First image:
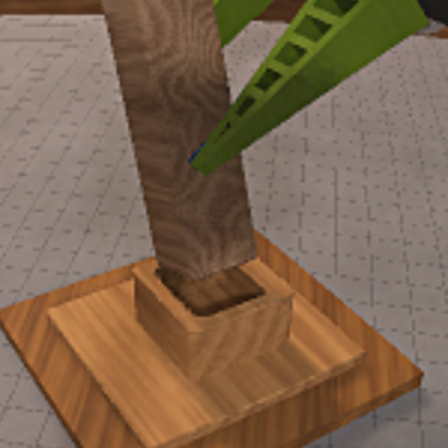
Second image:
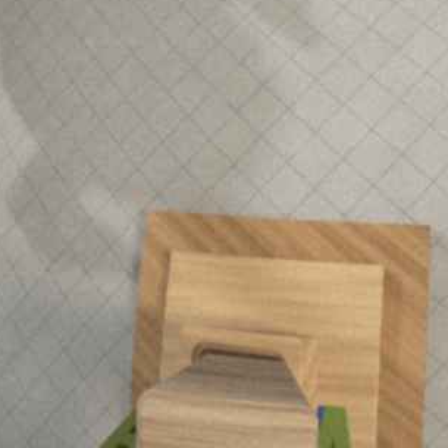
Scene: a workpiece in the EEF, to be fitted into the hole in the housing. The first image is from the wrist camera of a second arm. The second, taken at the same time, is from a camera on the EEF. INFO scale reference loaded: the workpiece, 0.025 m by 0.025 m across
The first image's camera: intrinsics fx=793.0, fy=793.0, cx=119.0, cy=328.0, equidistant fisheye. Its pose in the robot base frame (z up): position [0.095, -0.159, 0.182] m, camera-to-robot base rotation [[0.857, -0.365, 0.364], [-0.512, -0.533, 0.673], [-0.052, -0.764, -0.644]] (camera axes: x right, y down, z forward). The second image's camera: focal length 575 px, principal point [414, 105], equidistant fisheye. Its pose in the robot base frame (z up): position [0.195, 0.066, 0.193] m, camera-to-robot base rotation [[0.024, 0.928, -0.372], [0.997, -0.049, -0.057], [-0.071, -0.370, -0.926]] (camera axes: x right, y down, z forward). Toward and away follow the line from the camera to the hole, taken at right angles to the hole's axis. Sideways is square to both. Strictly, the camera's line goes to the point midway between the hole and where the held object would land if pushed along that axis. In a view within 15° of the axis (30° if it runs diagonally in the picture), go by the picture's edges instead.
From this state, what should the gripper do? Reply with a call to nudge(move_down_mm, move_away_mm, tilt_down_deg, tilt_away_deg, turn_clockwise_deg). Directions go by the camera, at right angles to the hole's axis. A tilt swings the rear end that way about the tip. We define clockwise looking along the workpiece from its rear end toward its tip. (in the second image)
nudge(-2.2, 3.6, -7, 18, 0)
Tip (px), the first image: [207, 262]
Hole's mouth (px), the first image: [212, 279]
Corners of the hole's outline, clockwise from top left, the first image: [156, 271], [224, 248], [269, 288], [199, 315]
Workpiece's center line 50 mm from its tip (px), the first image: [178, 108]
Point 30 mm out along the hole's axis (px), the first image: [214, 198]
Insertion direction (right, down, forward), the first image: [0.05, 0.76, 0.64]
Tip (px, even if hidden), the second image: [243, 400]
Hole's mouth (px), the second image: [235, 395]
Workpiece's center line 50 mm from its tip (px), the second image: [236, 434]
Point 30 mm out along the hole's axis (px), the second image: [190, 406]
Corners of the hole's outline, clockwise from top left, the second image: [197, 346], [279, 357], [275, 443], [193, 429]
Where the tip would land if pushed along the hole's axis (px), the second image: [248, 399]
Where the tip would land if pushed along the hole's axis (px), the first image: [206, 272]
